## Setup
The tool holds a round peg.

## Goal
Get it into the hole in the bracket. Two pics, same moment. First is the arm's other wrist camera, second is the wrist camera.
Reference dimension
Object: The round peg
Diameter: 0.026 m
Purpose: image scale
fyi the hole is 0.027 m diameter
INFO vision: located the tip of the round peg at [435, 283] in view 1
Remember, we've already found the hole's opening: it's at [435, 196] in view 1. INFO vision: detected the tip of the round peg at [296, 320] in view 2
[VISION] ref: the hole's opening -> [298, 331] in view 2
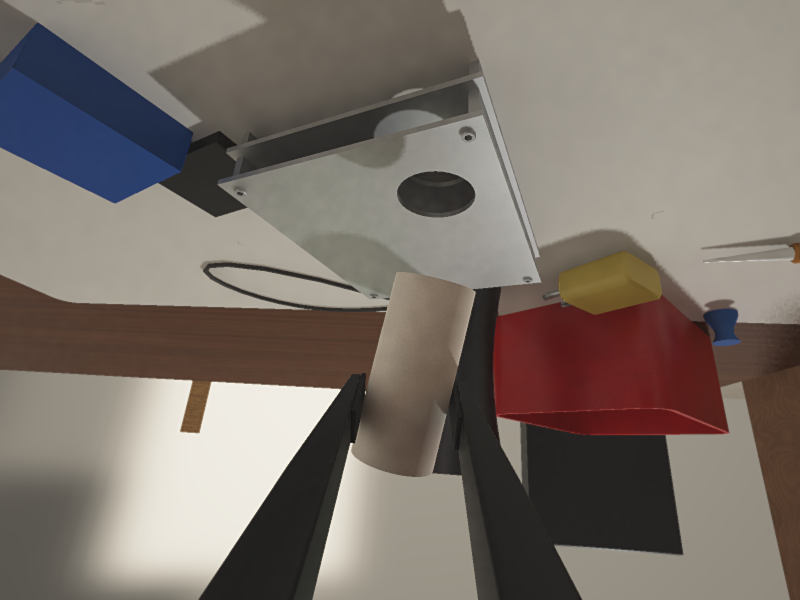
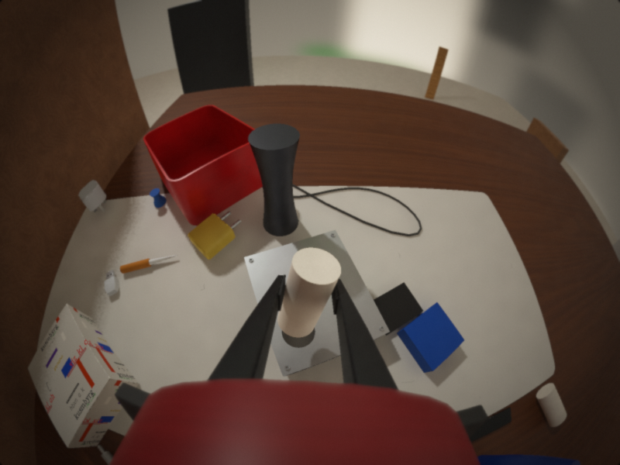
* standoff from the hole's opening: 32.4 mm
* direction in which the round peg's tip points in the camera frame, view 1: [0.24, -0.97, 0.08]
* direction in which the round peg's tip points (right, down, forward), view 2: [-0.23, 0.77, 0.59]
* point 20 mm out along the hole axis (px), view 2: [298, 326]

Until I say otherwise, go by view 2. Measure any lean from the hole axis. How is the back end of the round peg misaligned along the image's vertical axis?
Tilted up

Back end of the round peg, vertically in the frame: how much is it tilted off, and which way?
16.2°, up
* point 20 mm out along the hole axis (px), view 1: [433, 247]
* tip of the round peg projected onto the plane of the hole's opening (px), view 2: [296, 330]
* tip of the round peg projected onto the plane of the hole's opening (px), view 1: [439, 197]

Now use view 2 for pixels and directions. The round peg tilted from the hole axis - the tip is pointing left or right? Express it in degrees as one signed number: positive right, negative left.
-11.1

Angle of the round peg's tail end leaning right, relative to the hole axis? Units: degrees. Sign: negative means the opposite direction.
11.1

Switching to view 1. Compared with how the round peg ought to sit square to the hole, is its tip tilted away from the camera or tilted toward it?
Toward it

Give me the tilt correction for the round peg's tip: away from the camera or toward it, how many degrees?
Away from the camera, 16.5°
